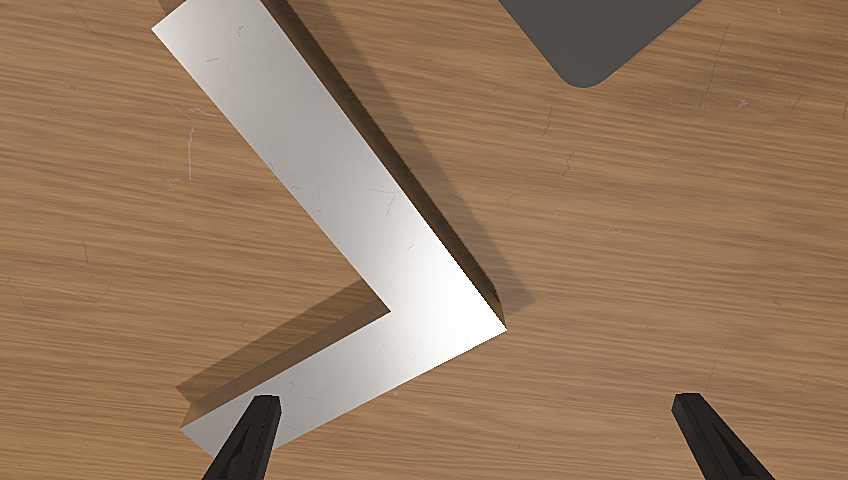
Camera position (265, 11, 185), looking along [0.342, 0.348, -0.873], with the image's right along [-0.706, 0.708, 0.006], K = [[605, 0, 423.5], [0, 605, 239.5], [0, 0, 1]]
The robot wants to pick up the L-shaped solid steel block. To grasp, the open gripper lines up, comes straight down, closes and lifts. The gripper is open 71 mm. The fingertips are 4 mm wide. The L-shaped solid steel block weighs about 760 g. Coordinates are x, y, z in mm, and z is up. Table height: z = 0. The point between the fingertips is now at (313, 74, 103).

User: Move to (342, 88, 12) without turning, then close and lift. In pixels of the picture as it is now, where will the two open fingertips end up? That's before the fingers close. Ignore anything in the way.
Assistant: (314, 273) and (524, 272)

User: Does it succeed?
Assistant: No
